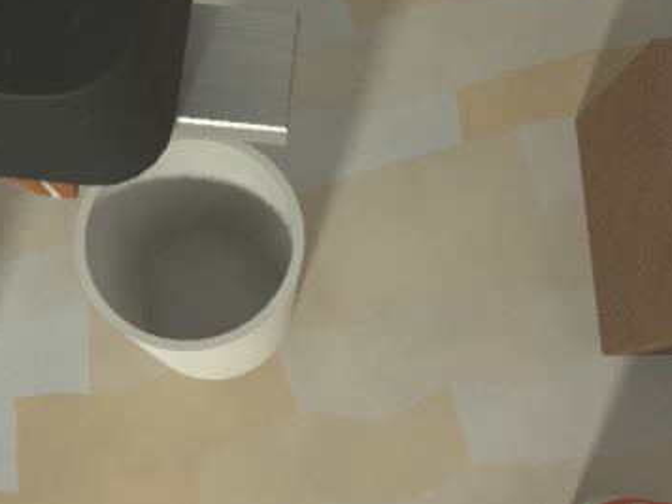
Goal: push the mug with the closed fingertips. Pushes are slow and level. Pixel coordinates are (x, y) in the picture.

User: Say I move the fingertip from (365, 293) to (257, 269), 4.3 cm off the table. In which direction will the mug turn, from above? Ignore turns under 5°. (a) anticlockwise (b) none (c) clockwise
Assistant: b
